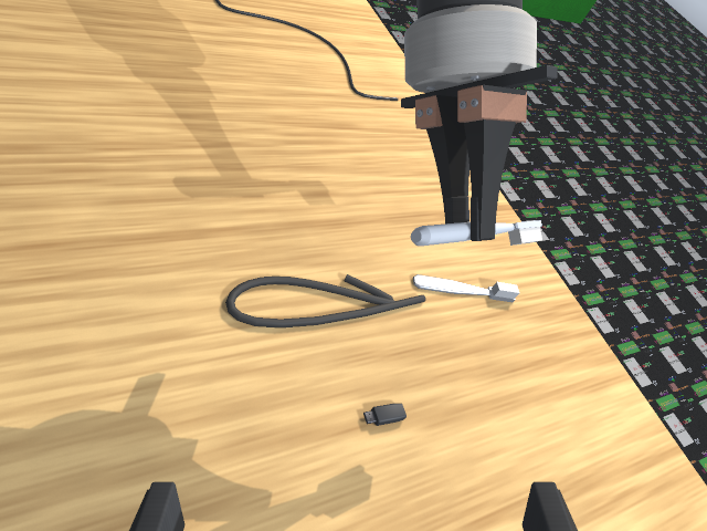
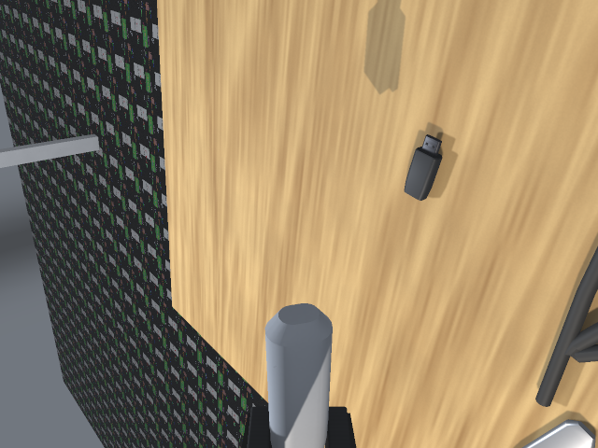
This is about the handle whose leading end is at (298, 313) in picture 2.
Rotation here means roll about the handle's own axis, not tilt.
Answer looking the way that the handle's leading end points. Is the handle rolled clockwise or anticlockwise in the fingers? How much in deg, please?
14° clockwise
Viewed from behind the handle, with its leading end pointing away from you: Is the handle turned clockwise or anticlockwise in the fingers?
Clockwise
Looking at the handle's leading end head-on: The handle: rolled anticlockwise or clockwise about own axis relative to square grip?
Anticlockwise
